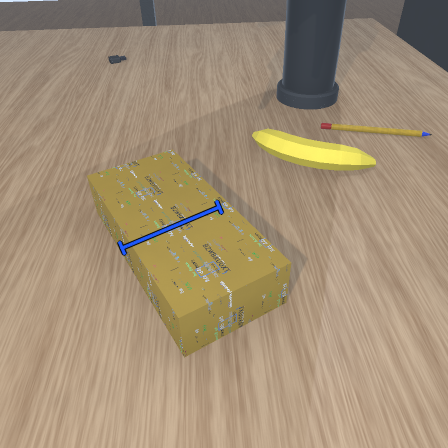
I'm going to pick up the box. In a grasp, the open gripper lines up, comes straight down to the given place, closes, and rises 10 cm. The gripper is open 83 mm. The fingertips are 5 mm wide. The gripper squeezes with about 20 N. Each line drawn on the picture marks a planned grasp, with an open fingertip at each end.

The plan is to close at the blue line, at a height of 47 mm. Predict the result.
The fingers miss it, and close on air.
